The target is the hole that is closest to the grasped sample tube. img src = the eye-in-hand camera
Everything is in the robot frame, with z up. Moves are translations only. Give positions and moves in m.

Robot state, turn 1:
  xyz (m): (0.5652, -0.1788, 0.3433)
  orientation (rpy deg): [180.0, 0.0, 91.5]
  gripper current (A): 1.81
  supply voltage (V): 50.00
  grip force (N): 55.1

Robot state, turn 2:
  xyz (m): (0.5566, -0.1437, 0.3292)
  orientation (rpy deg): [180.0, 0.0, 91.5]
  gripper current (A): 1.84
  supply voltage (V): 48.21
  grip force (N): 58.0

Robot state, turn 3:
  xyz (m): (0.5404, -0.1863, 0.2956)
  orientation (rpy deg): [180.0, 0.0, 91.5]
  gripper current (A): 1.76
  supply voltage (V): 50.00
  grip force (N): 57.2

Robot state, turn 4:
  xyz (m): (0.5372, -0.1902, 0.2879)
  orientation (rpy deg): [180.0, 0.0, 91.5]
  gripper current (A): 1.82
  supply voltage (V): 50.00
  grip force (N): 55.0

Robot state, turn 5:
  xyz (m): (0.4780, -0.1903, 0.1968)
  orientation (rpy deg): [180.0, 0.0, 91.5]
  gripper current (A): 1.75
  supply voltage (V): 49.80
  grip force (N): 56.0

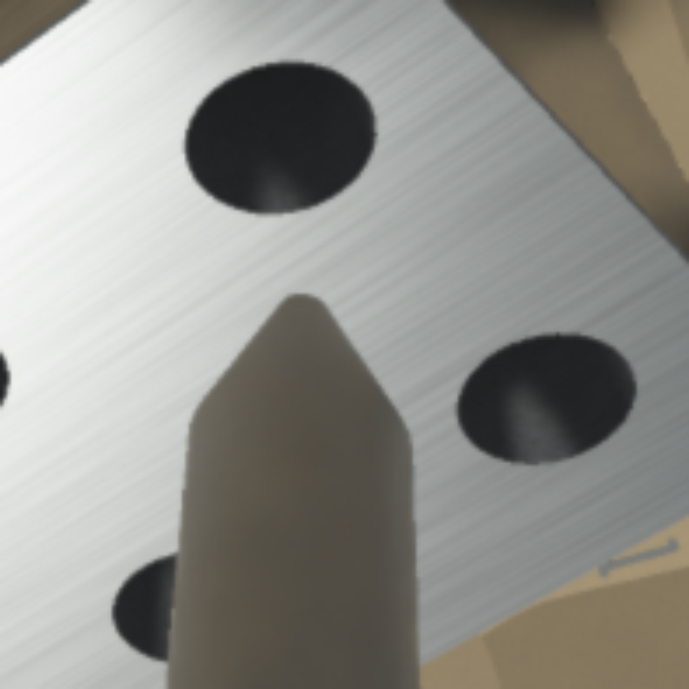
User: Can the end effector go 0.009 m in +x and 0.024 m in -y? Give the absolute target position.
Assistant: (0.4870, -0.2143, 0.1968)
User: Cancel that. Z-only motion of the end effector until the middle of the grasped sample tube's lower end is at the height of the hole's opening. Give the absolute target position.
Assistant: (0.4780, -0.1903, 0.1778)
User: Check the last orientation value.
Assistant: [180.0, 0.0, 91.5]
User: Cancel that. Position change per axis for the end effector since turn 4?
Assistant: (-0.0592, -0.0001, -0.0911)
